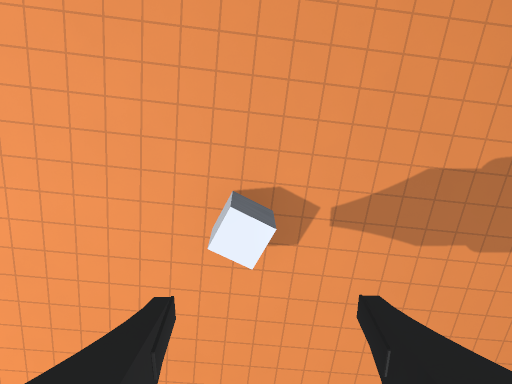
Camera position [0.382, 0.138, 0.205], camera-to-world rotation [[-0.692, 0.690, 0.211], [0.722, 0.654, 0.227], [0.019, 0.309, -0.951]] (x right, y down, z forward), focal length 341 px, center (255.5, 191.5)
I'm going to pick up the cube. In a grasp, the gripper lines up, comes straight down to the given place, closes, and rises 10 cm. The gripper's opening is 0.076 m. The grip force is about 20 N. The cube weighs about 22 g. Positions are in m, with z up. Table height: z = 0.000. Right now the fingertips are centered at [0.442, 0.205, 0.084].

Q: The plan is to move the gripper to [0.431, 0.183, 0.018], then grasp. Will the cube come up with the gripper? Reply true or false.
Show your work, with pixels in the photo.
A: Open fingertips: [182, 200] and [313, 200]
Their height above the table: 0.018 m
Way in: clear.
The fingers overlap it by 0.011 m from their tips.
They meet a corner or a slope.
That's too steep for friction to hold.
Answer: false

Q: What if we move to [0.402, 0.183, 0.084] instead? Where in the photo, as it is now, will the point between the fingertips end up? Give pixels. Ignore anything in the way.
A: [298, 207]

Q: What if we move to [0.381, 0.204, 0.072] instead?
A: [366, 193]

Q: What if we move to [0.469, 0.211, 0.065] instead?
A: [235, 323]

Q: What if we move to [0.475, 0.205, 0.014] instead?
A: [225, 268]

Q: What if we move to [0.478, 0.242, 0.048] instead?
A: [265, 342]

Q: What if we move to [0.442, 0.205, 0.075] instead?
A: [265, 292]

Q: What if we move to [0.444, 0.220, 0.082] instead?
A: [287, 325]
